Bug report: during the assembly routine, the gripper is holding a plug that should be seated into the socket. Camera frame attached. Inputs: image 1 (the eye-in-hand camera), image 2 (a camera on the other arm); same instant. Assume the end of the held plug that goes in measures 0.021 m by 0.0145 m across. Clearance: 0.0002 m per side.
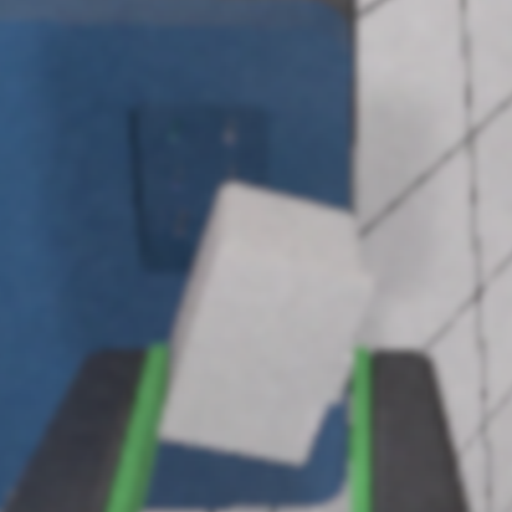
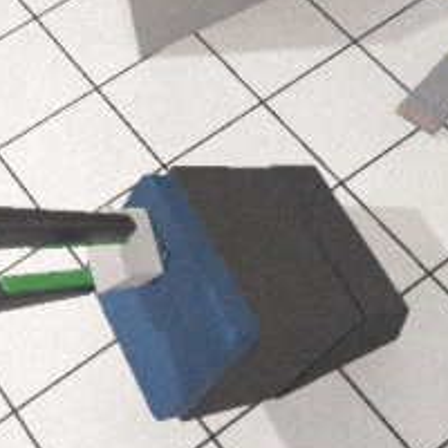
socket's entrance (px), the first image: (202, 192)
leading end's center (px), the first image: (263, 279)
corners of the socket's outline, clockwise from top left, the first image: (125, 103), (268, 105), (271, 274), (139, 274)
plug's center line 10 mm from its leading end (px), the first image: (263, 334)
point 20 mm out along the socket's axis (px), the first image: (180, 289)
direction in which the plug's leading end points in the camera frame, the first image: [-0.16, -0.50, 0.85]
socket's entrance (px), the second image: (149, 247)
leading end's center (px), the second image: (141, 248)
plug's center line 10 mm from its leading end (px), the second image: (115, 249)
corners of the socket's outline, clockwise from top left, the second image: (146, 207), (174, 259), (153, 287), (126, 235)
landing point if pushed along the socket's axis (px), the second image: (166, 246)
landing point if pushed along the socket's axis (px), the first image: (268, 233)

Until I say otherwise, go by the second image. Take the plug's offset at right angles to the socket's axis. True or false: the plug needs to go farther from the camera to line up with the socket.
True

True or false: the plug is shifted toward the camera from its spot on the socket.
True

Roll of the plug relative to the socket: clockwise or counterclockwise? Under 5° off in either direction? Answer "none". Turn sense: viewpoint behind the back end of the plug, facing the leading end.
clockwise

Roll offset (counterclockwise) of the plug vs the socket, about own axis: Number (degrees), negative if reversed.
-18

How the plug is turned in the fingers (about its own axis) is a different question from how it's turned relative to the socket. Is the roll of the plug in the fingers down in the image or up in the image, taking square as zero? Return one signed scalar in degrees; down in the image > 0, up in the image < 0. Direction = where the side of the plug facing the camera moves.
18

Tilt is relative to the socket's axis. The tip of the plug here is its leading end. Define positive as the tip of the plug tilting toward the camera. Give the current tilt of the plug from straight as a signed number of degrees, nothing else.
-3

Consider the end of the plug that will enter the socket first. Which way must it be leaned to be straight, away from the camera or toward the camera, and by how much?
Toward the camera, 3°

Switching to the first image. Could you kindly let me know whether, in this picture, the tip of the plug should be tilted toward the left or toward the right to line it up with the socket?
The tip should be tilted toward the right.

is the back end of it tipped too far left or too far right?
right

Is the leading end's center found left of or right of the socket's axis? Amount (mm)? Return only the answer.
right, 8 mm

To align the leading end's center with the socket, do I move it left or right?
left

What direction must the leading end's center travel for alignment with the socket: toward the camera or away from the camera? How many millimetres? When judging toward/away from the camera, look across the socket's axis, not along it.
toward, 4 mm

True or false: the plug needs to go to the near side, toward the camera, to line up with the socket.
True
